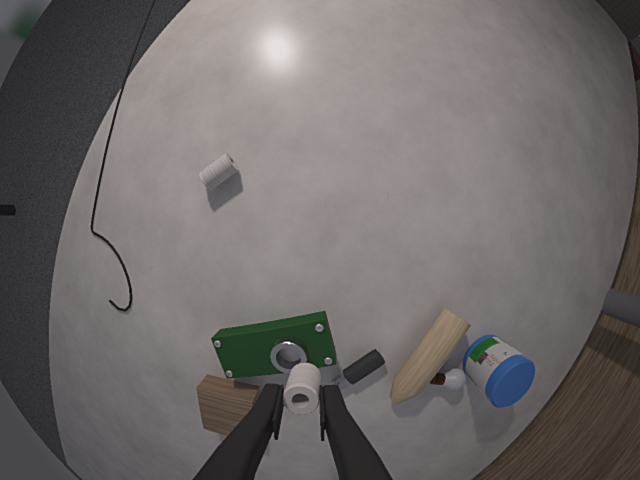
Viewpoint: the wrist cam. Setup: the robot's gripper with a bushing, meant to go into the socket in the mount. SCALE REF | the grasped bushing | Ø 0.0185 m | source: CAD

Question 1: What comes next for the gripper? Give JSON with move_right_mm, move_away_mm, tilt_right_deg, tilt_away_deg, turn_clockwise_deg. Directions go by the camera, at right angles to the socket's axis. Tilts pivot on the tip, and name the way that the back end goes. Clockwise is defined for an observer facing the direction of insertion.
{"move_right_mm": -14.1, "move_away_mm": 15.6, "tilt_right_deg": 1, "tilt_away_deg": 7, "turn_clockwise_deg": 0}
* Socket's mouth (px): [288, 358]
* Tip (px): [305, 376]
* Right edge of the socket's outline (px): [300, 361]
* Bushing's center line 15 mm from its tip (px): [303, 387]
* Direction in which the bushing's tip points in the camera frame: [0.03, 0.07, 1.00]
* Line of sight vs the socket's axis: 31°
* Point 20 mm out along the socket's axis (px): [283, 372]
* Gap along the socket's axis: 40.9 mm
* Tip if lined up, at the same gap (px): [278, 389]
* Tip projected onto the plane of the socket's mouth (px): [310, 346]
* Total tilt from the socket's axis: 7°
